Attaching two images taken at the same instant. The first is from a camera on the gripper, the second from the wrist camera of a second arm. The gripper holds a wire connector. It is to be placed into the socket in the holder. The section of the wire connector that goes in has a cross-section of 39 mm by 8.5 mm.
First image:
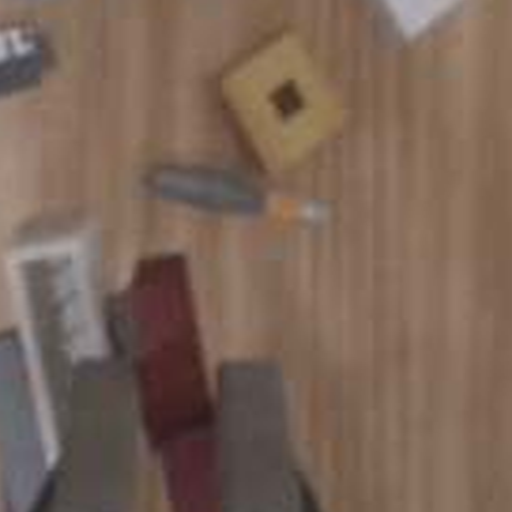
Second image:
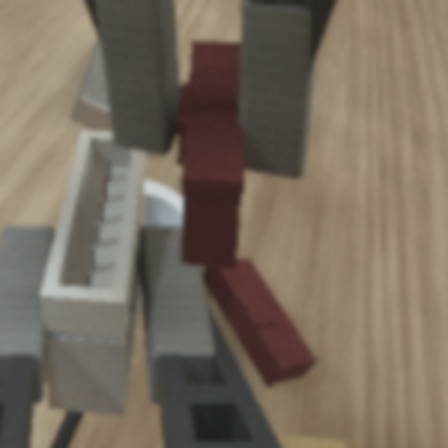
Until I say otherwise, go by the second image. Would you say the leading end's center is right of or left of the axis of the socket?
right
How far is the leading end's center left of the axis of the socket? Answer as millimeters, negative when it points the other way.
-20
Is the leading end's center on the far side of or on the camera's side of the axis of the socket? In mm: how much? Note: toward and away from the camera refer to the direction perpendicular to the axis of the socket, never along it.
2 mm to the camera's side
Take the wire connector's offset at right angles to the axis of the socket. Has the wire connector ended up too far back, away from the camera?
No
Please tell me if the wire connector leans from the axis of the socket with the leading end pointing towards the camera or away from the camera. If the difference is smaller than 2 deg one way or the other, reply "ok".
ok
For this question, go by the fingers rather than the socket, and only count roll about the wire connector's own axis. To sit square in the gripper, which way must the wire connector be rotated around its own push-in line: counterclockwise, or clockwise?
It must be rotated clockwise, by 11 degrees.
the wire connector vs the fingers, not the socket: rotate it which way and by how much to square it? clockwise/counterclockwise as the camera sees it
clockwise, 11°
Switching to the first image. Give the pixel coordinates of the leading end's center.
(181, 367)
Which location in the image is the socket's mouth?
(67, 367)
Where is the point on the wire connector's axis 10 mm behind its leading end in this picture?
(181, 391)
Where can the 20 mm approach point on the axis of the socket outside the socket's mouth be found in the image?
(53, 416)
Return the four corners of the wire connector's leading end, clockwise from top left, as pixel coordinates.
(134, 259), (185, 249), (226, 474), (176, 483)
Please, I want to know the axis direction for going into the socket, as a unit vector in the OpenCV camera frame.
[-0.02, -0.09, 1.00]
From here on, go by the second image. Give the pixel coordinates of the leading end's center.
(210, 184)
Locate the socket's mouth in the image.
(99, 204)
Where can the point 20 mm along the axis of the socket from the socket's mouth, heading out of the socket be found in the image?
(97, 112)
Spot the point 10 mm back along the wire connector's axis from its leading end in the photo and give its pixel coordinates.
(212, 137)
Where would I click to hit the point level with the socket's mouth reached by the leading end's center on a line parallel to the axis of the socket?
(208, 216)
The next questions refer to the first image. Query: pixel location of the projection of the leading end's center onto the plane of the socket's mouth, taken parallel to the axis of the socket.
(180, 352)
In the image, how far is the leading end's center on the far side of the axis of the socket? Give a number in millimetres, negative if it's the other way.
-5
